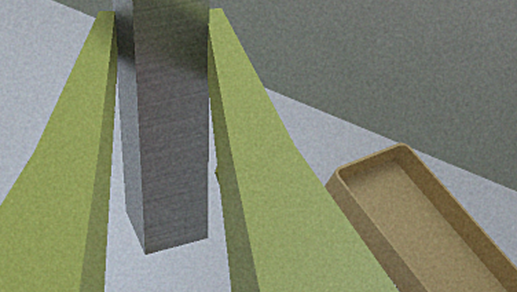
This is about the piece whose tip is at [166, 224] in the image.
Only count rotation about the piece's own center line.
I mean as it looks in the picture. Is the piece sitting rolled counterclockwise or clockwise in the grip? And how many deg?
counterclockwise, 18°
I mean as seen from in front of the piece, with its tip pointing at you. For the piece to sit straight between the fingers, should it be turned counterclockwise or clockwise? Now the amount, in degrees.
counterclockwise, 18°
